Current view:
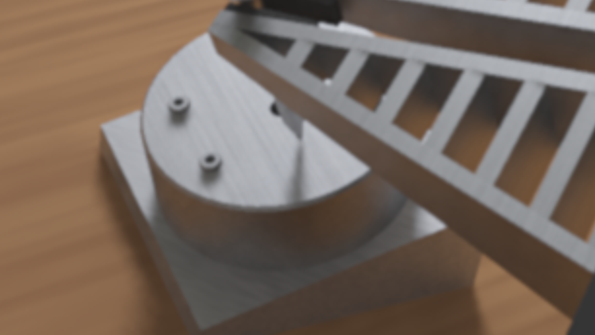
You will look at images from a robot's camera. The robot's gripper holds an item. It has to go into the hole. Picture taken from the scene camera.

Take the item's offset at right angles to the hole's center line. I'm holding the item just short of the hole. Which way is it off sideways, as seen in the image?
Right.
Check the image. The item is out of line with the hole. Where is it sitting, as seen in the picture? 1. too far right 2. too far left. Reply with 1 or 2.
1
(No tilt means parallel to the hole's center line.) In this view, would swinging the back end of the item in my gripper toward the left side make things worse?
Yes
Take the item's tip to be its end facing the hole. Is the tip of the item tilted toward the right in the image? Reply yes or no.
yes
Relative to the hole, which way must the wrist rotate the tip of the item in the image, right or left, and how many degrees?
Left, 7 degrees
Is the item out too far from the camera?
No
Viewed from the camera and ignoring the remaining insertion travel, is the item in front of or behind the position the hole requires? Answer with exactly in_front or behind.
in_front
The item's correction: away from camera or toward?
Away from the camera.
